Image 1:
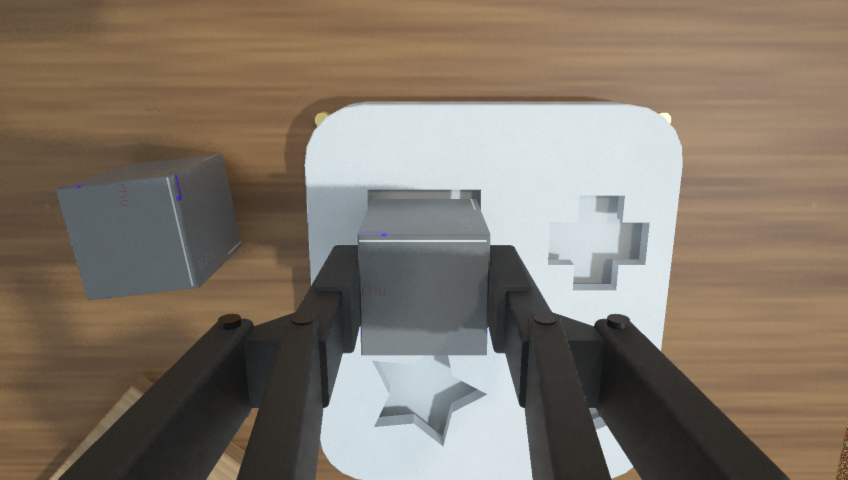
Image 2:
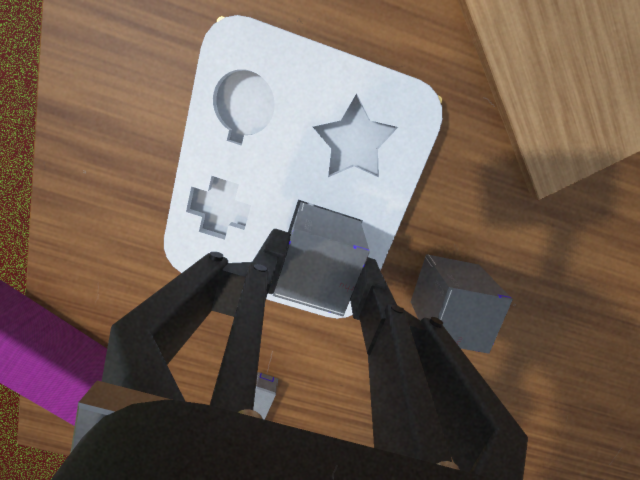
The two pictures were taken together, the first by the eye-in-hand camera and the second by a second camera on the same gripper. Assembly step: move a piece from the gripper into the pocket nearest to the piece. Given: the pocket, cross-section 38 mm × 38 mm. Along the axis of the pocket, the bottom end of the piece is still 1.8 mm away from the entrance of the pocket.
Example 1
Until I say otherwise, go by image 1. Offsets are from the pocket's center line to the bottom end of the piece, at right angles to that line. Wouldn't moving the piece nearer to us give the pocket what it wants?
Yes

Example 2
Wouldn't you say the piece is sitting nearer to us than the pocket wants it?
No

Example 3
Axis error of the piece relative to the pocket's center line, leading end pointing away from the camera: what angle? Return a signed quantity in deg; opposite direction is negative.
0

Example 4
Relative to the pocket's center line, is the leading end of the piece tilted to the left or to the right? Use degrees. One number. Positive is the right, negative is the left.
0
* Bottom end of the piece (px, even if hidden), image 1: x=423, y=249
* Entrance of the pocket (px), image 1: x=424, y=243
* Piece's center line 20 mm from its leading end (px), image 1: x=423, y=267
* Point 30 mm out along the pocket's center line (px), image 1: x=424, y=272
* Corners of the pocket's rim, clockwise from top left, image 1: x=367, y=189, x=481, y=189, x=478, y=296, x=370, y=296
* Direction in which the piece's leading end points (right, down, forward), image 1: [0.00, -0.27, 0.96]
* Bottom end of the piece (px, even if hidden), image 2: x=321, y=239
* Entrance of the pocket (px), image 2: x=320, y=240
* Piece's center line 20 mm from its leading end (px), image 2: x=320, y=253
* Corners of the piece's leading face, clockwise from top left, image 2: x=301, y=202, x=359, y=221, x=339, y=273, x=284, y=256
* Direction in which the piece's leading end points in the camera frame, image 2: [0.01, -0.35, 0.94]
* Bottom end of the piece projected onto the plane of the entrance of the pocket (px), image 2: x=321, y=238
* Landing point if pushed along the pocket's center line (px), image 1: x=423, y=247

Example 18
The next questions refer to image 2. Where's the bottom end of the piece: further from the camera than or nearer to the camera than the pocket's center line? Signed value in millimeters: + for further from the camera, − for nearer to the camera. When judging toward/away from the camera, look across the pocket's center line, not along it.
-1

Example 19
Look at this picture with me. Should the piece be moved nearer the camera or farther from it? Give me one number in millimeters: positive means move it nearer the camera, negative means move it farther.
-1 mm
